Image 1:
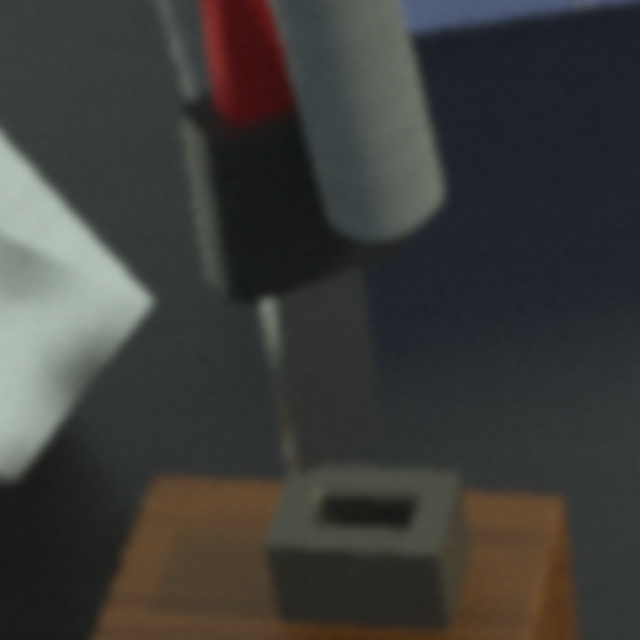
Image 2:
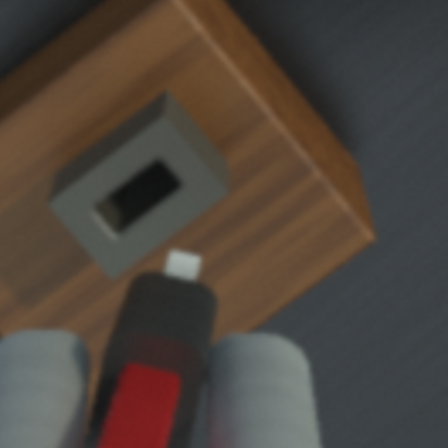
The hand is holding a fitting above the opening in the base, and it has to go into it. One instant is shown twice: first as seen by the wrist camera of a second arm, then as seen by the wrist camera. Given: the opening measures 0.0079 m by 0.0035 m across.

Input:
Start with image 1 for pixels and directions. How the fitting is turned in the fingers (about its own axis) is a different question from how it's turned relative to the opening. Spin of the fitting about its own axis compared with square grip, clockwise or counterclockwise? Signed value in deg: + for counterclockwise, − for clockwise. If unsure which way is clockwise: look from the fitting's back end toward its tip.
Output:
-11
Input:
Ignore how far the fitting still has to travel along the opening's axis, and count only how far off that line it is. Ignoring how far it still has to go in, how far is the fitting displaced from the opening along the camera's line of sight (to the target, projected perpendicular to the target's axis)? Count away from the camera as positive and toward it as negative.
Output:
-5.6 mm
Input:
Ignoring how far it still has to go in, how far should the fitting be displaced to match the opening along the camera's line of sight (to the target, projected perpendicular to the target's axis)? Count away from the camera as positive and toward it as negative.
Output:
+5.6 mm
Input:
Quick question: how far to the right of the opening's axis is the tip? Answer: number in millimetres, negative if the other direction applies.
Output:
-1.4
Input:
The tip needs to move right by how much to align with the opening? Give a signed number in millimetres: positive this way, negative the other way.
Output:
1.4
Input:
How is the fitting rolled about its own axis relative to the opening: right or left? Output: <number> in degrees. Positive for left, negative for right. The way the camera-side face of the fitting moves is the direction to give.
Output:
-39
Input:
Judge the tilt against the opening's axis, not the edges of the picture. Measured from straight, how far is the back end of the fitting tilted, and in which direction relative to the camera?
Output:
5°, away from the camera
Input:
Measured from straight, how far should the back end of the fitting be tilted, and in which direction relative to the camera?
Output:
5°, toward the camera
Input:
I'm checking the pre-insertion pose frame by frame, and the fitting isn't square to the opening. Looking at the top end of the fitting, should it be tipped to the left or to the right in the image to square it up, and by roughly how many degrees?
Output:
To the left, about 2°
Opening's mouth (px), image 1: (362, 508)
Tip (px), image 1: (334, 451)
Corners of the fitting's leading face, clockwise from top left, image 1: (284, 458), (368, 427), (383, 443), (300, 476)
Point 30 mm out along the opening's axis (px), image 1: (311, 199)
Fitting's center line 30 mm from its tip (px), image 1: (286, 94)
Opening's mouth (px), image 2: (137, 198)
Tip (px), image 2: (177, 290)
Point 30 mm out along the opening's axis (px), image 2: (118, 336)
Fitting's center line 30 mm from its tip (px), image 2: (139, 432)
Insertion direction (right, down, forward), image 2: [0.03, -0.15, 0.99]
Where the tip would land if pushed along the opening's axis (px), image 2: (180, 242)
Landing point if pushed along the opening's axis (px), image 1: (353, 560)
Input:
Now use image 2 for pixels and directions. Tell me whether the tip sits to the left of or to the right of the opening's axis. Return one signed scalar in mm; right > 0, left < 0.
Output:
4.4
